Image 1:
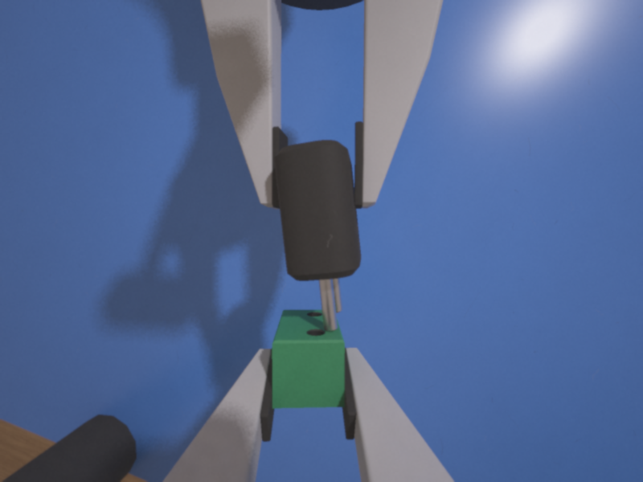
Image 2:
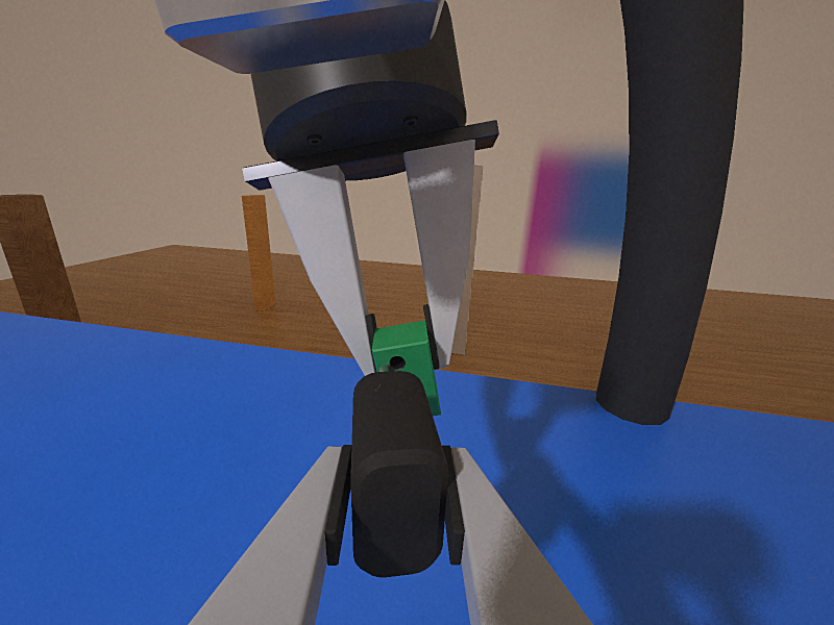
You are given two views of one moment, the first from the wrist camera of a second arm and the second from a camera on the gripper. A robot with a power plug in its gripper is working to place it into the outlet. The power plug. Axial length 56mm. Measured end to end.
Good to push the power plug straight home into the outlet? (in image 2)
Not yet. Tilt the power plug's rear end 6.3° left, pivoting on its tip. Roll it 11.7° counterclockwise, as seen from its rear end. Move the power plug 6.2 mm right and 2.7 mm towards the camera. Then guide it straight in.
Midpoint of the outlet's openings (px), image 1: [315, 322]
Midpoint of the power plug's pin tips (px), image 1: [334, 319]
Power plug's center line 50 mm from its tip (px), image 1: [318, 175]
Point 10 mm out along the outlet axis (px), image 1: [315, 293]
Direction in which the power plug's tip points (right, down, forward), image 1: [0.11, 0.99, 0.04]
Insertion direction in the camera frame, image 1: [0.00, 1.00, 0.04]
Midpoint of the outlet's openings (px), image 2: [401, 385]
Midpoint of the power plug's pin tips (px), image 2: [385, 391]
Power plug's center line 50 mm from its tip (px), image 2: [398, 501]
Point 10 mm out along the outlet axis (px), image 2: [401, 400]
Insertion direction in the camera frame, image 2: [-0.03, -0.37, 0.93]
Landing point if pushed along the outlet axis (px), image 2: [385, 390]
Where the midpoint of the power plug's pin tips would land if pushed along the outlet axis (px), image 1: [334, 321]

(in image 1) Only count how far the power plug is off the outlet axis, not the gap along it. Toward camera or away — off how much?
1.6 mm away from the camera.

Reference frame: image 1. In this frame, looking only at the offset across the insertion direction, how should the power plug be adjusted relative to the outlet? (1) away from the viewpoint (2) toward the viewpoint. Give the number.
2
